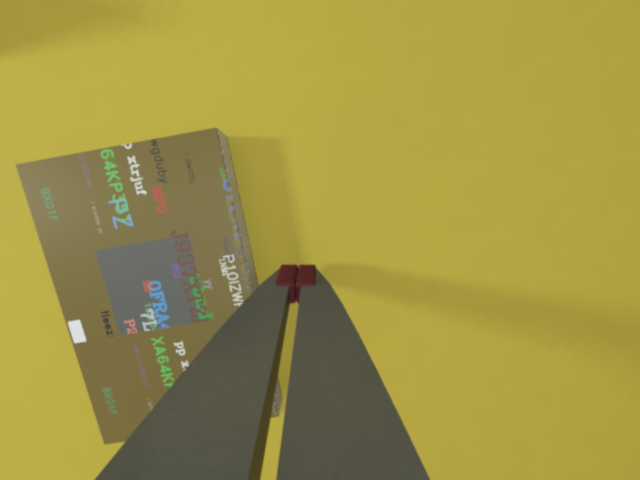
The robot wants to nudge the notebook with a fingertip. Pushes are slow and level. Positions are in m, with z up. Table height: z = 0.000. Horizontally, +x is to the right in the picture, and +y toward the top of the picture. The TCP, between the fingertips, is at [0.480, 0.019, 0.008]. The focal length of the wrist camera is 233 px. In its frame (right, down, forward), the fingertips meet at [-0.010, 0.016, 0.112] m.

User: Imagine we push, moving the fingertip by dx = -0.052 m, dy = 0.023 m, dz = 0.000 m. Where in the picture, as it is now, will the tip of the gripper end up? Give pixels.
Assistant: [186, 225]

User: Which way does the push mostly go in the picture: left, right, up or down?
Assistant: left

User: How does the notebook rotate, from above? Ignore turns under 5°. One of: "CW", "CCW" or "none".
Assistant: CCW
